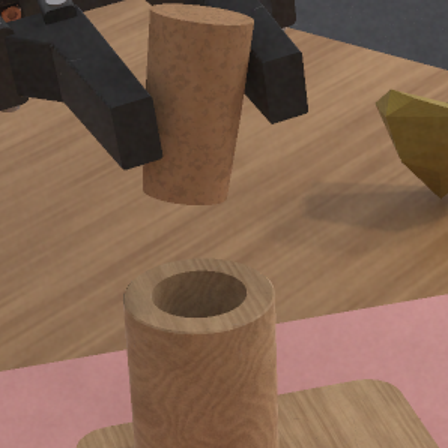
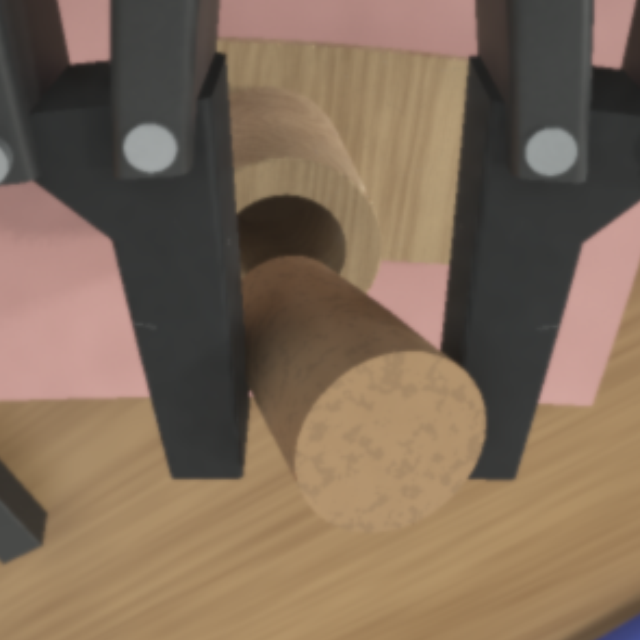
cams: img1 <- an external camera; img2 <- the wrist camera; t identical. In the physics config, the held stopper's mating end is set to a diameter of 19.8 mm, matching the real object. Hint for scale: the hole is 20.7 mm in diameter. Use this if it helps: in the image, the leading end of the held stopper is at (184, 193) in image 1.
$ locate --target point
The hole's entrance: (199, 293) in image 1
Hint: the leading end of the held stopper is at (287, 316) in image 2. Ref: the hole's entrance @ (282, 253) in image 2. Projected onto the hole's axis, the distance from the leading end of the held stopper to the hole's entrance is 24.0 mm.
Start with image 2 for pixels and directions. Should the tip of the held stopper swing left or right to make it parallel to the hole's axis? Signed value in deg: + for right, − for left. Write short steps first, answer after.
Tip at (287, 316)
30 mm back along its center line: (366, 412)
If it were straight, that would be at (313, 449)
The difference has a component of 59.2 px right
At about 9.18 px/mm, that's 59.2 / 9.18 = 6.4 mm
Its back end leans asin(6.4 / 30) = 12° that way, so its tip points left
So: 12
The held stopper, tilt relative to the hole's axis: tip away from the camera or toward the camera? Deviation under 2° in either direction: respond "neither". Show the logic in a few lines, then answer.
Tip at (287, 316)
30 mm back along its center line: (366, 412)
If it were straight, that would be at (313, 449)
The difference has a component of 20.9 px toward the camera
At about 7.24 px/mm, that's 20.9 / 7.24 = 2.9 mm
Its back end leans asin(2.9 / 30) = 6° that way, so its tip points away from the camera
So: Away
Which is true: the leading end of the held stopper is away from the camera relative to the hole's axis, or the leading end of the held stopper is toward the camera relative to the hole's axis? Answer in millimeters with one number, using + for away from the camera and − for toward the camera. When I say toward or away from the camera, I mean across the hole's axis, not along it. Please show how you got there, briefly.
Image 2: tip at (287, 316), hole at (282, 253)
Image 1: tip at (184, 193), hole at (199, 293)
Let g be the gap along the axis, d the offset away from image 2's camera, and s the offset to the right in image 2
s ≈ -1.2 mm
In image 2 it looks 8.7 mm out along the axis: 0.43 g + 0.9 d + 0.01 s = 8.7
In image 1 it looks 21.3 mm out along the axis: 0.87 g - 0.44 d + 0.23 s = 21.3
Solving: g = 23.9 mm, d = -1.7 mm
So: -1.7
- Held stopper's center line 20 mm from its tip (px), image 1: (194, 100)
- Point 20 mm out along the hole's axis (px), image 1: (194, 211)
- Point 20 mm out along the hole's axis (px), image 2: (295, 311)
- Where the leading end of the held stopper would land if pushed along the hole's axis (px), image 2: (273, 245)
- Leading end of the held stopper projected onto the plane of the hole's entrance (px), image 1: (190, 292)
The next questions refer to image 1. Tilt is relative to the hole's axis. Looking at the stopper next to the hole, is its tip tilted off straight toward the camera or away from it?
Its tip is tilted off toward the camera.
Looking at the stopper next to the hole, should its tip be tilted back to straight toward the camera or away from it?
Its tip should be tilted back away from the camera.
